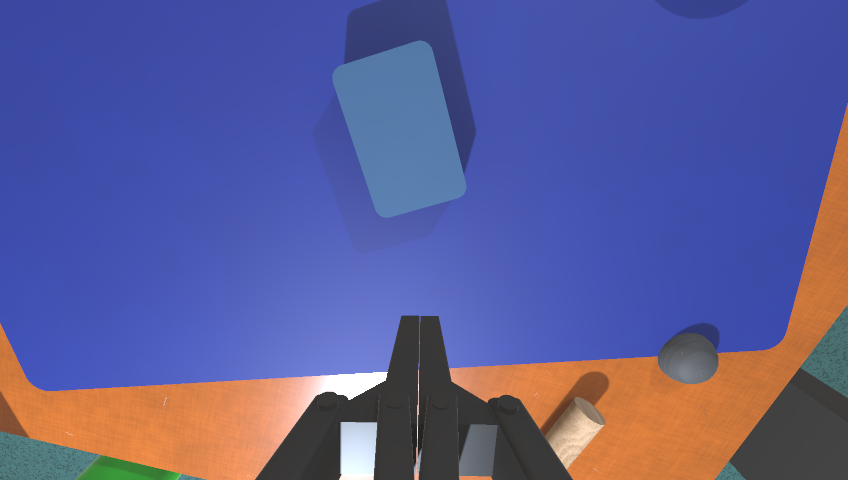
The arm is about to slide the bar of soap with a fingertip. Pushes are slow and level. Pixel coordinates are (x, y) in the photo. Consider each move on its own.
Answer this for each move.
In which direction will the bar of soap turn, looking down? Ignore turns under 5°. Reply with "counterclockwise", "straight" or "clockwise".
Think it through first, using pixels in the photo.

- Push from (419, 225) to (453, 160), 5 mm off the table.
Center of mass: (403, 135)
Looking along the push, its line passes 37 mm right of the center of mass.
Pushing on the right turns it counterclockwise.
Answer: counterclockwise

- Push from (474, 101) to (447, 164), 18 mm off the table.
Center of mass: (403, 135)
Looking along the push, its line passes 33 mm left of the center of mass.
Pushing on the left turns it clockwise.
Answer: clockwise

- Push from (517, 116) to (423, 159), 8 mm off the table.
Center of mass: (403, 135)
Looking along the push, its line passes 20 mm left of the center of mass.
Pushing on the left turns it clockwise.
Answer: clockwise
